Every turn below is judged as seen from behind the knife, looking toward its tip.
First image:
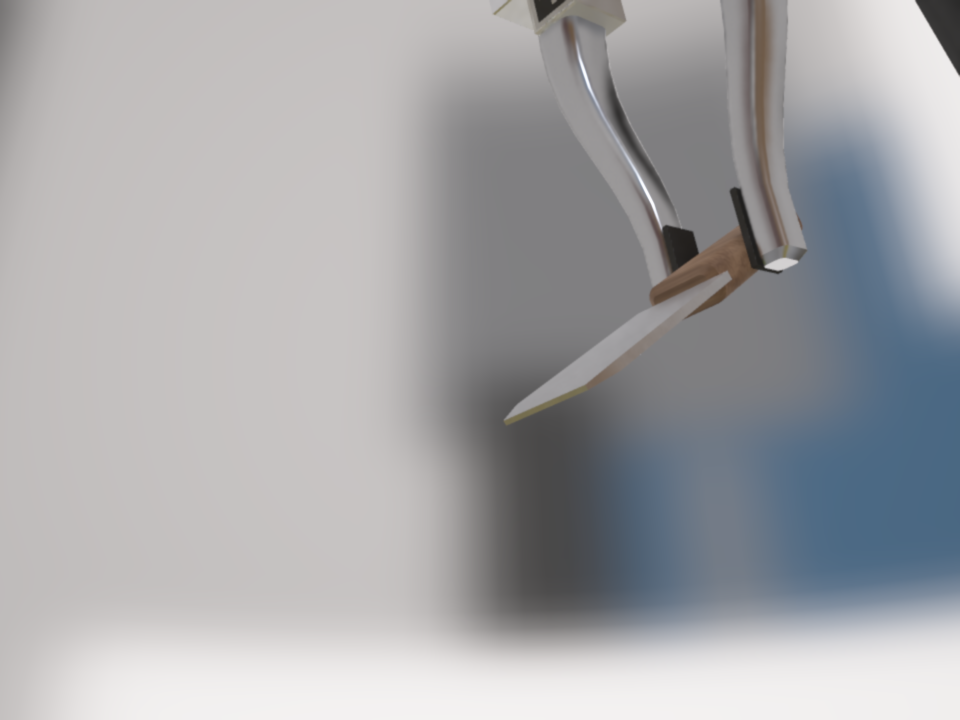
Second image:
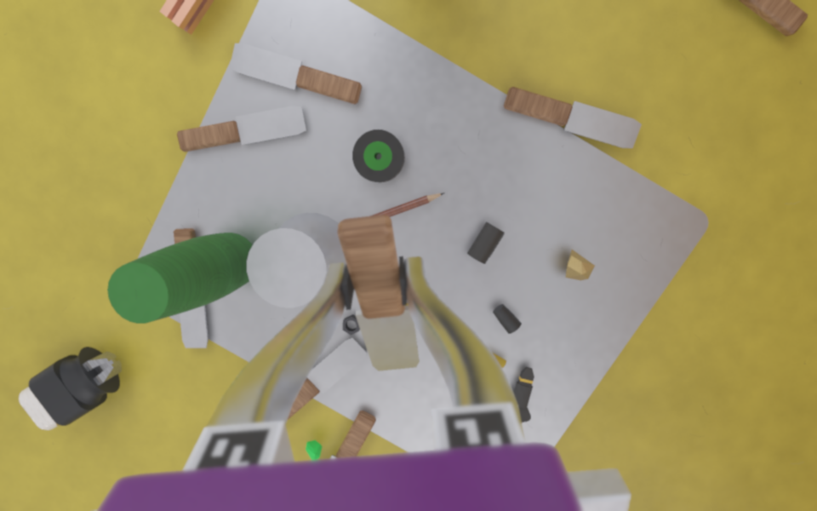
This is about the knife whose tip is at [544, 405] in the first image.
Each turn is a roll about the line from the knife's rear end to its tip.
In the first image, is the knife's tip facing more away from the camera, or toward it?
toward
